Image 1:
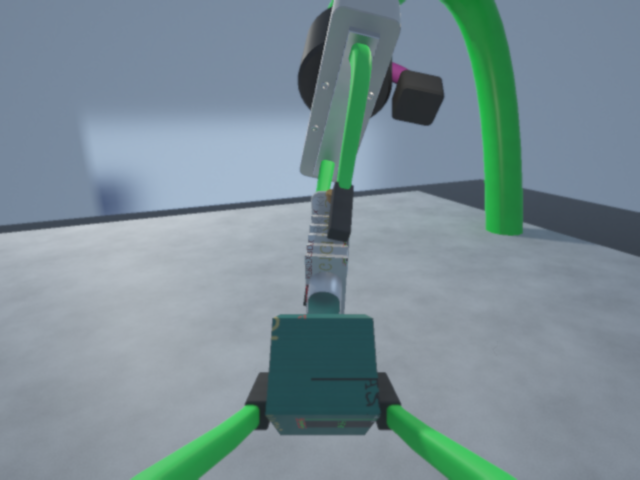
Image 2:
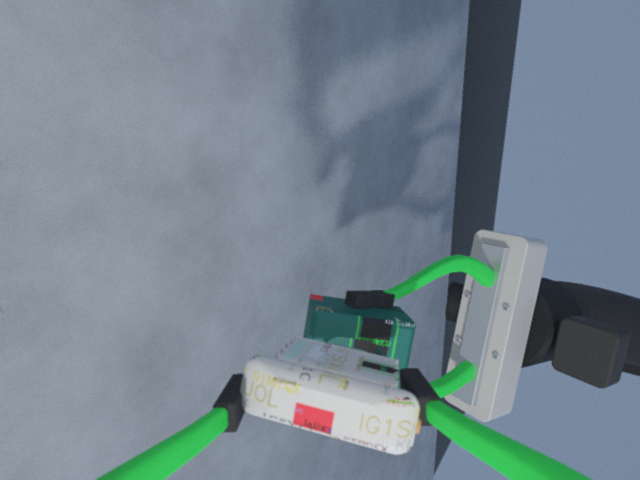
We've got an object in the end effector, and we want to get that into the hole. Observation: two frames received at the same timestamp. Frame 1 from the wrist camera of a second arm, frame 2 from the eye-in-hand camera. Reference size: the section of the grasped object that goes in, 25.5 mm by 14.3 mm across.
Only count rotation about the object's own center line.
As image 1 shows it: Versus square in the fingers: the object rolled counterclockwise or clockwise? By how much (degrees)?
12° counterclockwise
